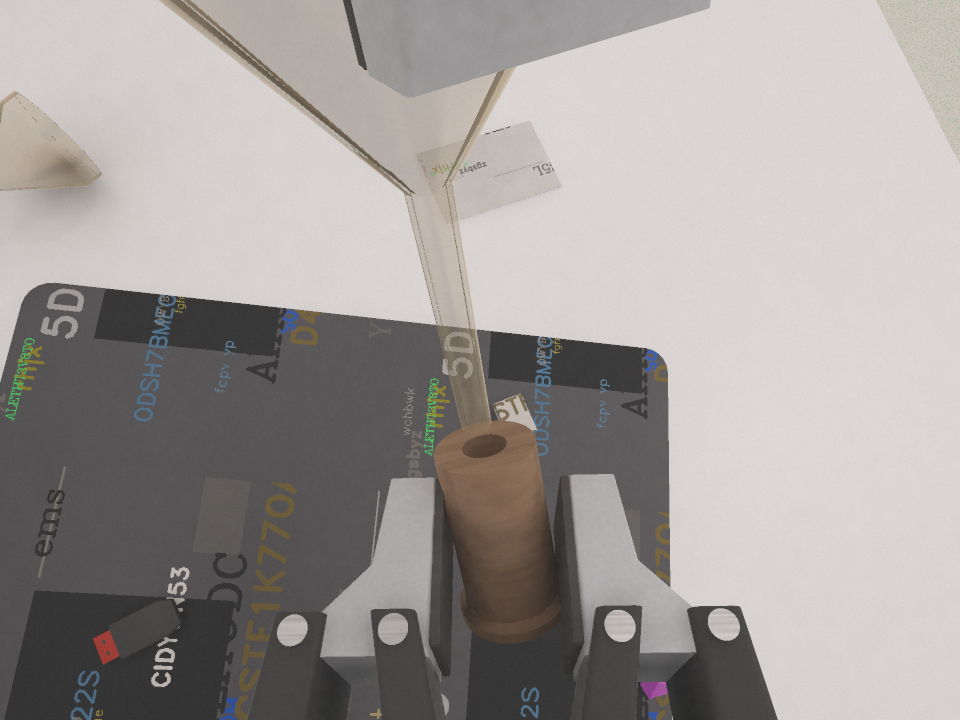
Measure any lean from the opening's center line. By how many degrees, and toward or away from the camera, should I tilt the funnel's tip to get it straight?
16.9 degrees, toward the camera.
